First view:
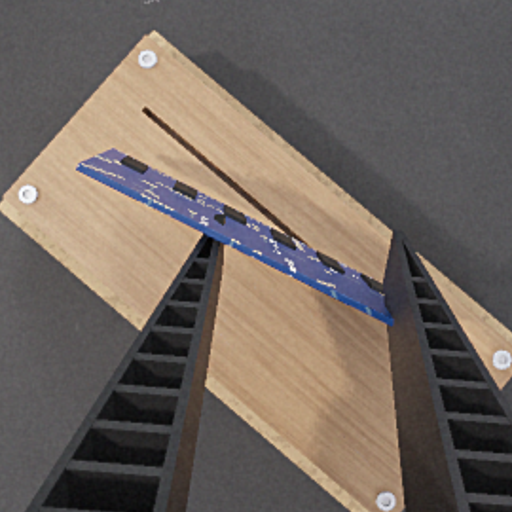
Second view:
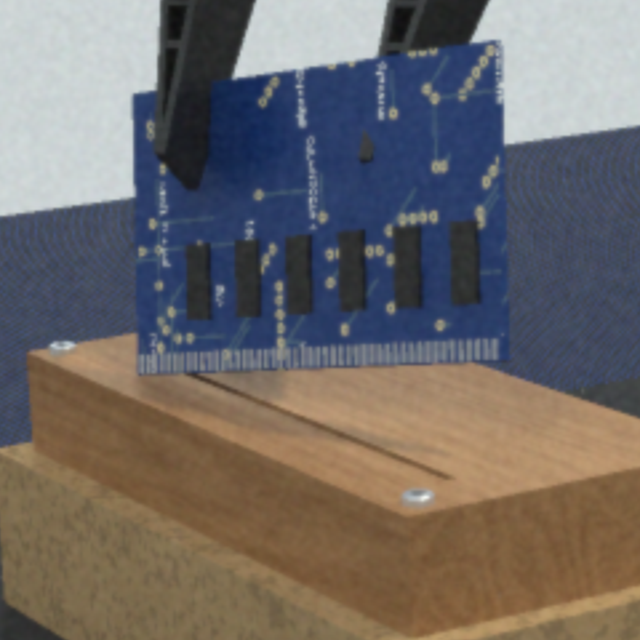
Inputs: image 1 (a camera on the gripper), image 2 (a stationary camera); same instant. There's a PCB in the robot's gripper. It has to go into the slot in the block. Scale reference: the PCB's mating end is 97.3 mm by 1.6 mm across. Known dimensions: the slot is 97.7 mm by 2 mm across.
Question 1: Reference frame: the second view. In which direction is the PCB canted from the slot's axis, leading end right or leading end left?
Left

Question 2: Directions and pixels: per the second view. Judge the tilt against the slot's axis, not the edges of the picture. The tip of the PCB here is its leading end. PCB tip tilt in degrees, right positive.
-2

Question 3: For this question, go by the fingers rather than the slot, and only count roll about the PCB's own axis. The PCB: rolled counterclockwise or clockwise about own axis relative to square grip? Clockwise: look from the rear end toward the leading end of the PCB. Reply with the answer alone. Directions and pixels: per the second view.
Clockwise

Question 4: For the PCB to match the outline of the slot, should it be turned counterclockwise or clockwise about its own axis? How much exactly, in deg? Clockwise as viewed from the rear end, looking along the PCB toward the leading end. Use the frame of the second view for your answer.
Clockwise, 14°

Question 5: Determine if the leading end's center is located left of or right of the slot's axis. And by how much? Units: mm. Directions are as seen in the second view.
Right, 1.5 mm

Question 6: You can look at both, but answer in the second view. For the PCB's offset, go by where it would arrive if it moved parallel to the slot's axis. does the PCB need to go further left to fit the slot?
yes

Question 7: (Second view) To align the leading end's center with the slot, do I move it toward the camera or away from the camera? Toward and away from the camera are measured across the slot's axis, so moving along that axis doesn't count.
Toward

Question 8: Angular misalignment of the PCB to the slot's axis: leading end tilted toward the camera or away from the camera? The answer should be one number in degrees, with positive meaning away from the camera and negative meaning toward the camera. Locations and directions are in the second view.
-15

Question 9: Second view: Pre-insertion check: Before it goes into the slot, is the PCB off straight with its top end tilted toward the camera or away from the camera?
Its top end is tilted 15° away from the camera.

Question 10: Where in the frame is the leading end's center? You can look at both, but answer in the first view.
(270, 230)

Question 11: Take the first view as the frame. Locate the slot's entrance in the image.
(269, 216)

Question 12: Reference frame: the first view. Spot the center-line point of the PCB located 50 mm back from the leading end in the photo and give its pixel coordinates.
(287, 267)

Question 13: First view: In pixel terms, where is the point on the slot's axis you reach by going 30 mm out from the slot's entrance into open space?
(271, 203)

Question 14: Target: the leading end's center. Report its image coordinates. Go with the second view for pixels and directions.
(311, 369)

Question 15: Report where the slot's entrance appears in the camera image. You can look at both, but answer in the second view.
(306, 420)

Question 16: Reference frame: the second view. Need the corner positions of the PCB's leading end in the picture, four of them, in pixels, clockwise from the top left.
(146, 375), (492, 362), (499, 362), (152, 375)

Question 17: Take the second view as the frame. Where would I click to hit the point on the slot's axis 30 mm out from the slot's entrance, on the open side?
(297, 257)

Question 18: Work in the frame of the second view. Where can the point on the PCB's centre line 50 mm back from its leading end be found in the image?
(305, 94)

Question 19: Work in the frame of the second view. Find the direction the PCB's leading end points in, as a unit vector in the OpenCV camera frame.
[0.02, 1.00, -0.04]

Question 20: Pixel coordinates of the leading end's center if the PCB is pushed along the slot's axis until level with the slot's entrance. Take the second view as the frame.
(314, 413)

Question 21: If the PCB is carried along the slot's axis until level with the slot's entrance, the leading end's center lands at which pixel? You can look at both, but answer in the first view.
(270, 232)

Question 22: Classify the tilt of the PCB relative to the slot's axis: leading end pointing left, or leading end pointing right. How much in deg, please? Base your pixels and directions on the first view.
Left, 4°

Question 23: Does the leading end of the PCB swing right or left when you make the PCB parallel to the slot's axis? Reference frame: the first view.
Right
